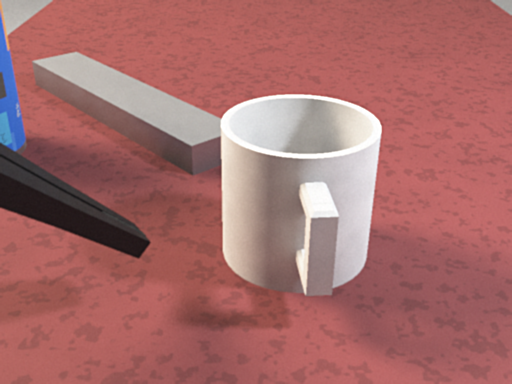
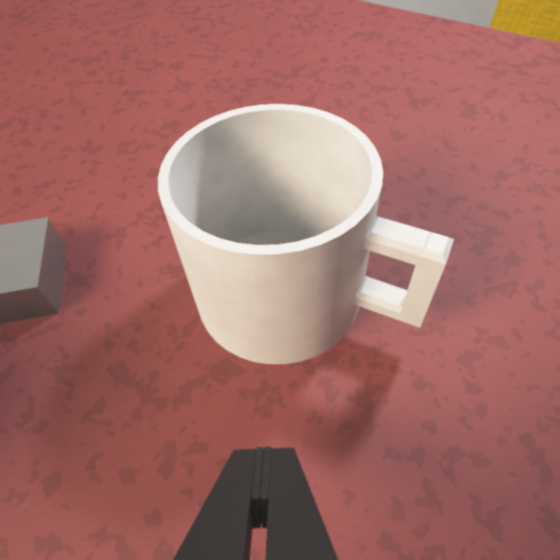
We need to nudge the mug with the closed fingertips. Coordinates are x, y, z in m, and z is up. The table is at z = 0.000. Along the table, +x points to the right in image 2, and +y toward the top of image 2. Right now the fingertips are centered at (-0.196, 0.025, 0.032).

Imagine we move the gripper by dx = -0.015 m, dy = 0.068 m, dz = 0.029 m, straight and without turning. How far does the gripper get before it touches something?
About 0.053 m

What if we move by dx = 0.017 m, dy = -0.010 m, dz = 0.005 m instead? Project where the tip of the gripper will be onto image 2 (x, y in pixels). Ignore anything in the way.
(320, 491)

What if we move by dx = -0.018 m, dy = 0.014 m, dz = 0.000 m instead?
(213, 416)
